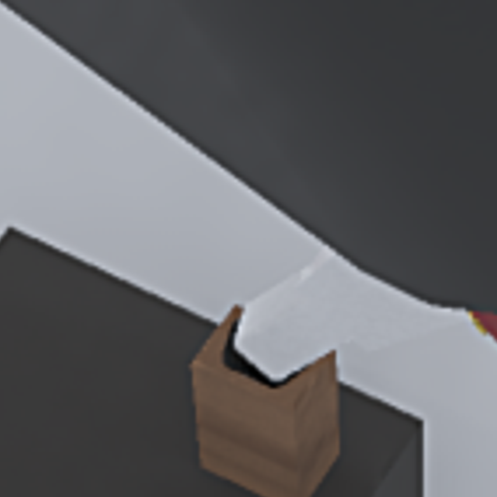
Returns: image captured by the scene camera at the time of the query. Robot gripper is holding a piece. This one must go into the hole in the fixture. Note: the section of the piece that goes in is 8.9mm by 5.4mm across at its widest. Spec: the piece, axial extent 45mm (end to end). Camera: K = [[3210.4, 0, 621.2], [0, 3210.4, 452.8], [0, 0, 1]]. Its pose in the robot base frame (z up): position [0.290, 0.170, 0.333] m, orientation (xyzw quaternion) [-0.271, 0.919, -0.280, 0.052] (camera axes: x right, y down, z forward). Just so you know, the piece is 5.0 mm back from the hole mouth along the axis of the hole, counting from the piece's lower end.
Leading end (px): [265, 346]
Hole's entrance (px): [263, 355]
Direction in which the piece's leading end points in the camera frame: [-0.53, 0.23, 0.81]
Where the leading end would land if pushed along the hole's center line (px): [267, 372]
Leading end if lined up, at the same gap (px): [262, 328]
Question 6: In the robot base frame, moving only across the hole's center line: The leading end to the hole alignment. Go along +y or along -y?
-y
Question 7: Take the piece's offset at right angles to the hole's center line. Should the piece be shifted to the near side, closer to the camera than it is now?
No
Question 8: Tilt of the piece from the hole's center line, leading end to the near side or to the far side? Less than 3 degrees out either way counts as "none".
Far side
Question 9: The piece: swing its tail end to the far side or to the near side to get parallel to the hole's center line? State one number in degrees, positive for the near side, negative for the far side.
-19.7
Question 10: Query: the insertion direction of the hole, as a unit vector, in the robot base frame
[0.00, 0.00, -1.00]
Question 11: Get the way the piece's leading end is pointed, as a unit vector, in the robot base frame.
[0.54, 0.05, -0.84]
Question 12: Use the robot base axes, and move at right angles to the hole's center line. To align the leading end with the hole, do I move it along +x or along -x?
+x
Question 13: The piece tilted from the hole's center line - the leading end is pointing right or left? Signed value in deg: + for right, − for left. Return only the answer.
-27.2
